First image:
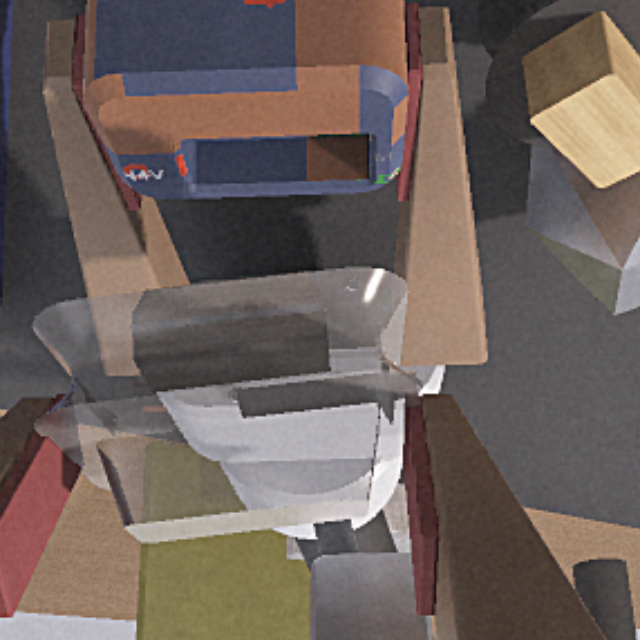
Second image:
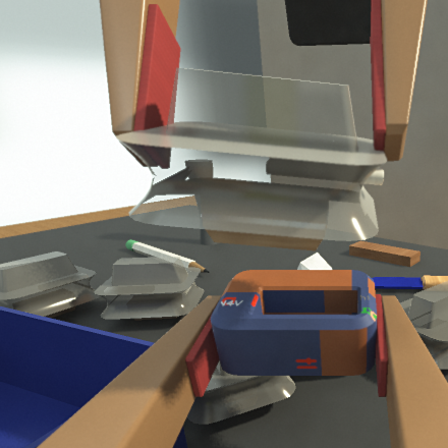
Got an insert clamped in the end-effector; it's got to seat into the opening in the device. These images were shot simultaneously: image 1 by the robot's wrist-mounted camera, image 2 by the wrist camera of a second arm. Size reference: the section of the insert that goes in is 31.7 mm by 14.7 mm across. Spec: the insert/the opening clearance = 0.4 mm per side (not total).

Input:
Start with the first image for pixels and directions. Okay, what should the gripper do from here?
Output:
Swing the insert's tail end 5 degrees left and 4 degrees farther from the camera, pivoting on its leading end. Shift the insert 8 mm right and 5 mm closer to the camera. Then slide it straight in.
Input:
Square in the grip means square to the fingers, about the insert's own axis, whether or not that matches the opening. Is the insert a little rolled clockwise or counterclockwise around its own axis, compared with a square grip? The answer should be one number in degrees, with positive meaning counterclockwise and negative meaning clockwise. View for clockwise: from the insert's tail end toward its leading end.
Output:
0
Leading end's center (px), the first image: (230, 297)
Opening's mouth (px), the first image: (277, 164)
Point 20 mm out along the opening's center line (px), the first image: (279, 270)
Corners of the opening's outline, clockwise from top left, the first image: (176, 142), (371, 136), (370, 184), (193, 189)
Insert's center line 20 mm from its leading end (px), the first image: (240, 405)
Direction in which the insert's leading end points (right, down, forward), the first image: [-0.12, -0.95, 0.30]
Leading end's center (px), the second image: (269, 238)
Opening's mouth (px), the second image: (307, 299)
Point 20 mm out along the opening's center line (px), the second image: (303, 241)
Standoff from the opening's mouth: 23 mm
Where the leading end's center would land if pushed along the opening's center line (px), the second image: (277, 307)
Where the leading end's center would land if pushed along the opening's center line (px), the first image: (230, 179)
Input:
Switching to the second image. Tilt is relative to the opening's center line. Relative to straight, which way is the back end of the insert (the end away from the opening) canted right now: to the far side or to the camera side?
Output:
Far side
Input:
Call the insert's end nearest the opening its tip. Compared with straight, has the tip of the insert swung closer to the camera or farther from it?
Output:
closer
